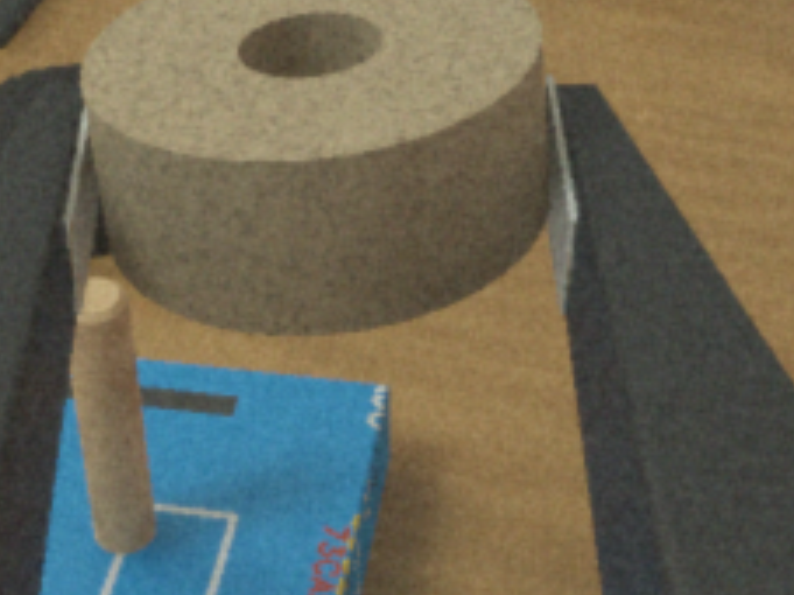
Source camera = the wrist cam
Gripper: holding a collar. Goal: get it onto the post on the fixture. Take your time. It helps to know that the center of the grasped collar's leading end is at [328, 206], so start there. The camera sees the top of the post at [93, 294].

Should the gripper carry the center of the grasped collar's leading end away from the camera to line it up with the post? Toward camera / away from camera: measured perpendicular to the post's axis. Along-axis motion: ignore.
Yes
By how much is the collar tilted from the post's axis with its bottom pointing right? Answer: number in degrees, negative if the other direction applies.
2.9
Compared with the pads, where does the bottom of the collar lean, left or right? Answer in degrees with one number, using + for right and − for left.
5.7
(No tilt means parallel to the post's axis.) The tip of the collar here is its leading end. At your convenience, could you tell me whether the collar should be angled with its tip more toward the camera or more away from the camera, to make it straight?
Away
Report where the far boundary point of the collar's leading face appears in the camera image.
[307, 105]
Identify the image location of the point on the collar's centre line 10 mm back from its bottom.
[318, 114]
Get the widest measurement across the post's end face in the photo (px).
52
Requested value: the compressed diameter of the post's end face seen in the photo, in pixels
34
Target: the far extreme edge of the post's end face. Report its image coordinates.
[93, 278]
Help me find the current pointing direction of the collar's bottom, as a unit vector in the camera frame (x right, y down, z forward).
[0.10, 0.90, 0.42]
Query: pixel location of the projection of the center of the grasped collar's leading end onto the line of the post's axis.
[68, 110]
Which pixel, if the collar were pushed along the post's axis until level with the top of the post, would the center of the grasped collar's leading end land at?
[337, 399]
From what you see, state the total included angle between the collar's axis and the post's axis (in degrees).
7.5
